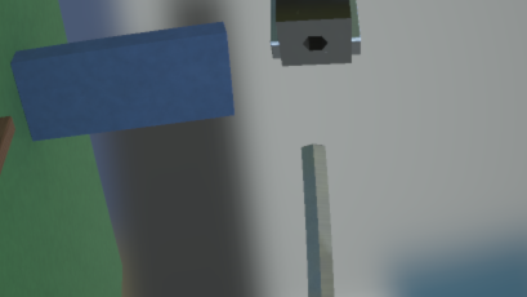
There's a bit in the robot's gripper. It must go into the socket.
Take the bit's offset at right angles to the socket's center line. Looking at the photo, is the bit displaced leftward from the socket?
Yes
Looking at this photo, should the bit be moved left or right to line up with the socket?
It should be moved right.
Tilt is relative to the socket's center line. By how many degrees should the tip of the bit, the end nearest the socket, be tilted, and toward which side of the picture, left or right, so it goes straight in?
3° to the right
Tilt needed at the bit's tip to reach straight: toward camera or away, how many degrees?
Away, 10°
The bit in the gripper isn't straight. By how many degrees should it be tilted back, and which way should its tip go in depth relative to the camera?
10°, tip away from the camera
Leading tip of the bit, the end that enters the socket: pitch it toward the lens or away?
Away
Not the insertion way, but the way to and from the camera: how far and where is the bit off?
3 mm too close to the camera
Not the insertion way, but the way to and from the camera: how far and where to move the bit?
3 mm farther from the camera
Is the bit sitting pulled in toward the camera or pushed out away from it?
Pulled in toward the camera, 3 mm.
